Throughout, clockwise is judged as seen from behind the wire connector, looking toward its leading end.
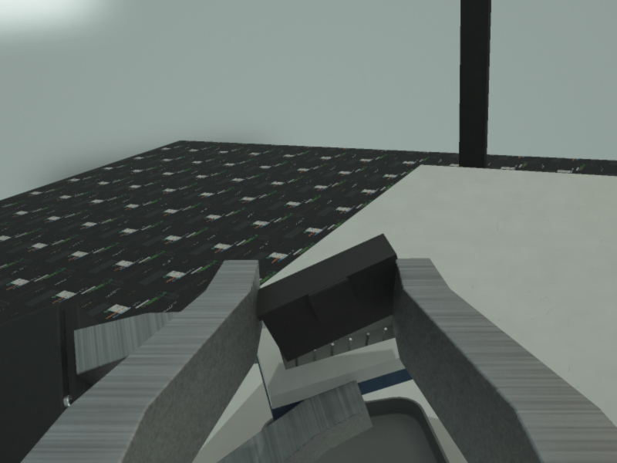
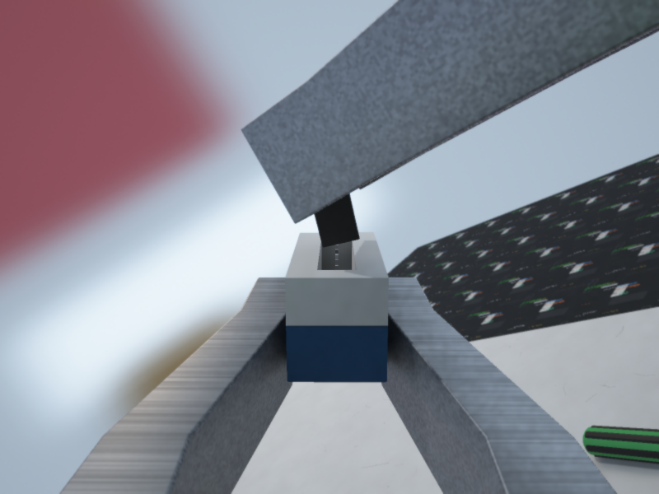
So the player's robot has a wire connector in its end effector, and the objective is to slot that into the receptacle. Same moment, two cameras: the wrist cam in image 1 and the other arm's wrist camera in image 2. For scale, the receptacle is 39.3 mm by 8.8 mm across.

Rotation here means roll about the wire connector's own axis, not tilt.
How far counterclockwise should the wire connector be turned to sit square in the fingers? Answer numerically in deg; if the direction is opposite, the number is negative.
-18.6
